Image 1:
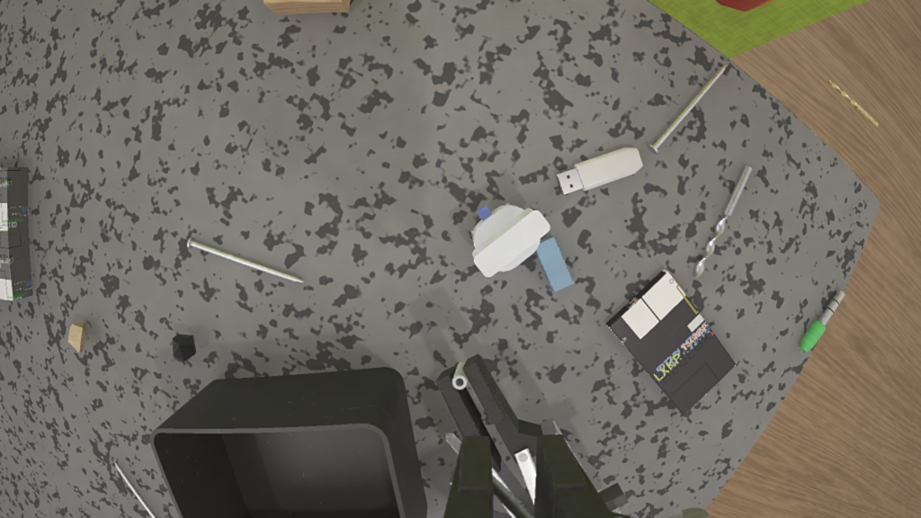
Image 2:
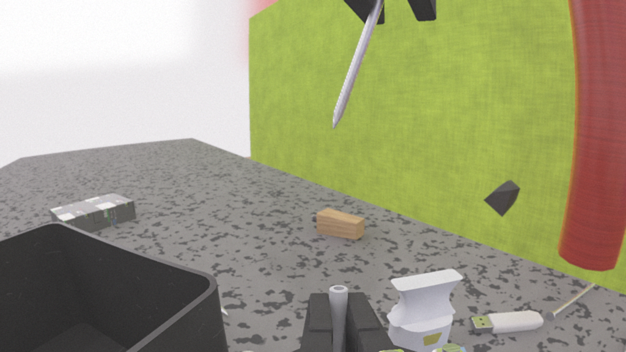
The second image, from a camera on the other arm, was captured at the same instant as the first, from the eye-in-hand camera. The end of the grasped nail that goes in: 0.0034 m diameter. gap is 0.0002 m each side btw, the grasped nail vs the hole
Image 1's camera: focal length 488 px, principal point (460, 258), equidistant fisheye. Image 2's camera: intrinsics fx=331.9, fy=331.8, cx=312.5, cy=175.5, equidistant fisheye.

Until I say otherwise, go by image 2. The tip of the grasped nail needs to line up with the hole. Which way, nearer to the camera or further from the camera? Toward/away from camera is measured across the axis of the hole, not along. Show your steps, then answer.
Image 2: tip at (333, 128), hole at (338, 288)
Image 1: tip at (446, 433), hole at (459, 382)
Let g be the gap along the axis, d the offset away from image 2's camera, and s the offset to the right in image 2
s ≈ -2.5 mm
In image 2 it looks 49.7 mm out along the axis: 0.93 g + 0.38 d = 49.7
In image 1 it looks 18.0 mm out along the axis: 0.25 g - 0.75 d - 0.61 s = 18.0
Solving: g = 54.9 mm, d = -3.7 mm
Final answer: further
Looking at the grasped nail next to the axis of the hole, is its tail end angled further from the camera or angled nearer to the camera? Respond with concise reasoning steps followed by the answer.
If it were straight, the grasped nail would be seen about 95° from end-on
It's seen about 88° from end-on
Its tail end leans 95 - 88 = 7° nearer to the camera, so its tip points further from the camera
Final answer: nearer
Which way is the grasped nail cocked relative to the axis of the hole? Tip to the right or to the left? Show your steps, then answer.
Tip at (333, 128)
30 mm back along its center line: (364, 42)
If it were straight, that would be at (333, 40)
The difference has a component of 30.8 px to the right
At about 3.04 px/mm, that's 30.8 / 3.04 = 10.1 mm
Its tail end leans asin(10.1 / 30) = 20° that way, so its tip points to the left
Final answer: left
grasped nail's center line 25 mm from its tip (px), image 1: (469, 459)
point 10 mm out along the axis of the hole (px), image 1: (458, 388)
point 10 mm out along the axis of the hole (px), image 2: (339, 261)
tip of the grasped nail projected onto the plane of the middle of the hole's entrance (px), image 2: (331, 292)
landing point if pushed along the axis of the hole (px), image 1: (457, 391)
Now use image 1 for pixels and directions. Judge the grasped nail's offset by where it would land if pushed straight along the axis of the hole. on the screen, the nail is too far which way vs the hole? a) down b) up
a
